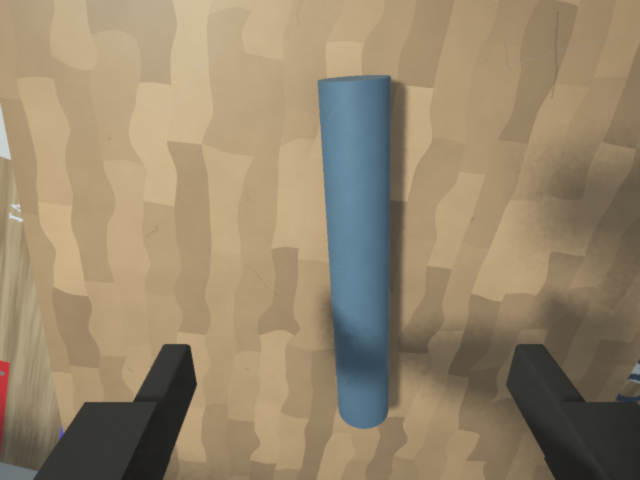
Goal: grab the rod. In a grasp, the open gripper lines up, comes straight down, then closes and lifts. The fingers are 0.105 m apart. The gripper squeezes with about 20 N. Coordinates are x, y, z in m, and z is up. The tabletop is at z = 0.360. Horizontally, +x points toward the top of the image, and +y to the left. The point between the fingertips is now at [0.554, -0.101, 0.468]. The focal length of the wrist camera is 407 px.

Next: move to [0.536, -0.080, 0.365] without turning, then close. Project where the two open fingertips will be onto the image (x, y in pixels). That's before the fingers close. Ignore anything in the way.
[213, 264] and [394, 263]

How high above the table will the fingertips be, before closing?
0.005 m

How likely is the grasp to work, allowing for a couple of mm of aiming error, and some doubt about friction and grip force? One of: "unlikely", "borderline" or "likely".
likely

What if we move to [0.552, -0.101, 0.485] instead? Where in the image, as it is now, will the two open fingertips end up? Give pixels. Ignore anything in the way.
[179, 407] and [531, 407]

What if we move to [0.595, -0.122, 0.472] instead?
[247, 262] and [618, 261]

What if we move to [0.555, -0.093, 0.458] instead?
[181, 341] and [477, 341]

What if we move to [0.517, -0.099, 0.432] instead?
[224, 370] and [455, 370]

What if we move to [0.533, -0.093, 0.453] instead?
[193, 376] and [462, 376]

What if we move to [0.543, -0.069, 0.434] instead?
[146, 327] and [395, 326]

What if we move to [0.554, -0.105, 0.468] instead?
[208, 363] and [522, 362]
